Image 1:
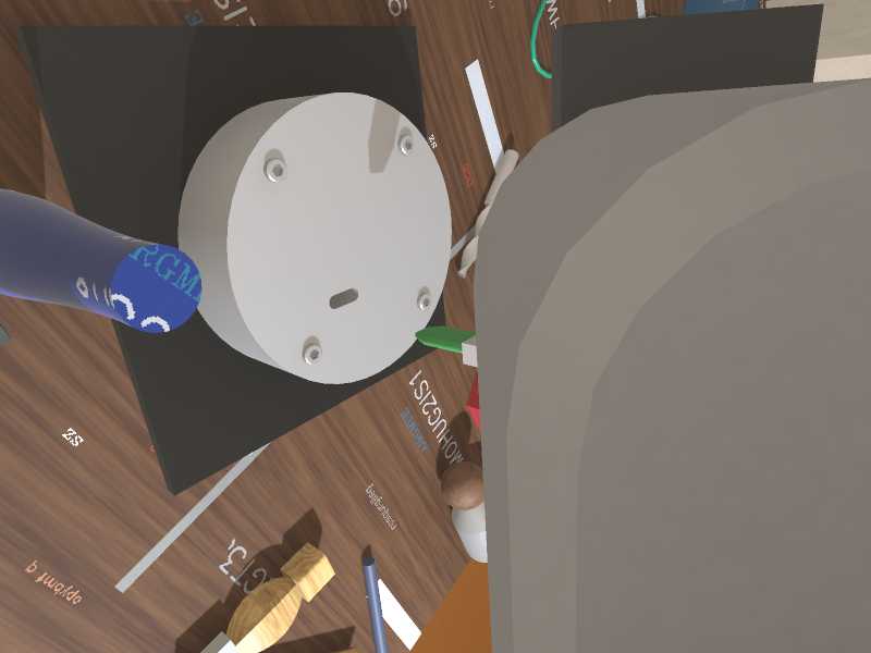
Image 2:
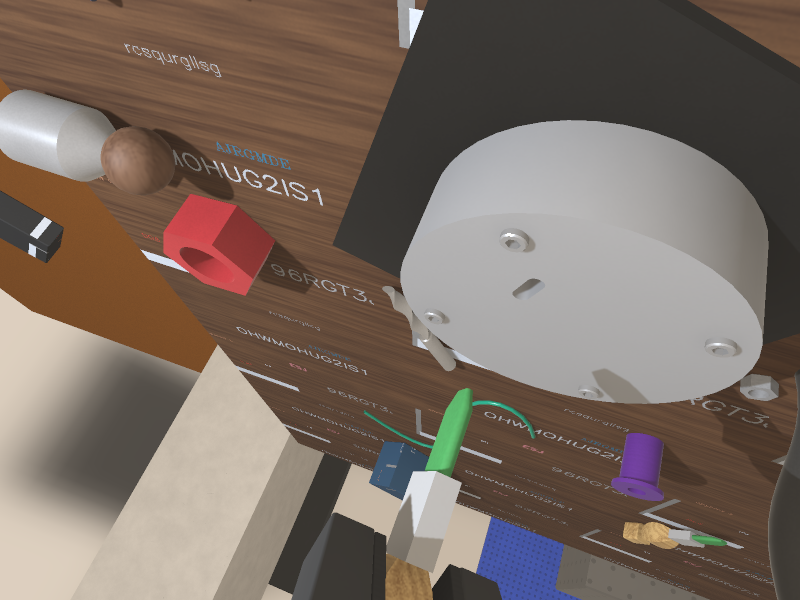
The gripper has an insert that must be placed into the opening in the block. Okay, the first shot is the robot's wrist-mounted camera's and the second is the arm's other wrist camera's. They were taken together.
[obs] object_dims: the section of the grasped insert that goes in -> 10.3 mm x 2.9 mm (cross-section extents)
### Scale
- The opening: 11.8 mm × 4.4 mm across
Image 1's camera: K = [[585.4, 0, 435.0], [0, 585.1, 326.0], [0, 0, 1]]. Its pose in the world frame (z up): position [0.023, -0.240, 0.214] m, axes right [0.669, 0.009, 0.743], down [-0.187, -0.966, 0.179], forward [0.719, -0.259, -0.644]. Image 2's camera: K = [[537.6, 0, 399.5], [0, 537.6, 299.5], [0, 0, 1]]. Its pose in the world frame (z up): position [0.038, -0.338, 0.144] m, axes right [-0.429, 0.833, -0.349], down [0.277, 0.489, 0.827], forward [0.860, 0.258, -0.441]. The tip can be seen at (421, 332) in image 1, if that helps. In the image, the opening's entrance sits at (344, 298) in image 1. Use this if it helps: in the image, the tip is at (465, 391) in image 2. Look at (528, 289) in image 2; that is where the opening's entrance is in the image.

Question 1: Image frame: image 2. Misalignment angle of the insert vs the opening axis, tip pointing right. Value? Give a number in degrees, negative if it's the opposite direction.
1

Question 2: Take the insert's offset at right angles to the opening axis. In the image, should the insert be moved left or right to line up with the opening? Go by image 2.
Right

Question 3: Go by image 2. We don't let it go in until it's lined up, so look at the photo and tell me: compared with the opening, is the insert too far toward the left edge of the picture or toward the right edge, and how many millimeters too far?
Toward the left edge, 6.8 mm

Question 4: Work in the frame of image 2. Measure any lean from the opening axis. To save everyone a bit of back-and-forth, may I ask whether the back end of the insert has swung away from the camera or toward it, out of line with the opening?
Away

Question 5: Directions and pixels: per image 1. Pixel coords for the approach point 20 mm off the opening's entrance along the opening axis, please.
(388, 308)

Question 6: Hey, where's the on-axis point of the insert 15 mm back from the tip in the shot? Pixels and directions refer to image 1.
(463, 341)

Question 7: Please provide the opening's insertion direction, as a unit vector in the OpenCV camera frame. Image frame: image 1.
[-0.74, -0.18, 0.64]

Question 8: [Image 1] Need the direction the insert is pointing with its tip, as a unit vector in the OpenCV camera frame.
[-0.78, -0.16, 0.61]

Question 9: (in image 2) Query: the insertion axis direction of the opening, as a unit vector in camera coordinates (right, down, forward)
[0.35, -0.83, 0.44]

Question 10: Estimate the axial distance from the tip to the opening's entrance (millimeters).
30.0 mm

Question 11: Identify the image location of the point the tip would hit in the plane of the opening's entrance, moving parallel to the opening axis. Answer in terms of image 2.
(501, 281)

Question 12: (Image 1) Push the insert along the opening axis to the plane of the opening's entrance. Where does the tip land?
(352, 314)

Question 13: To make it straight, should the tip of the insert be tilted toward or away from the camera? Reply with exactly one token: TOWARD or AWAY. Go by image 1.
AWAY
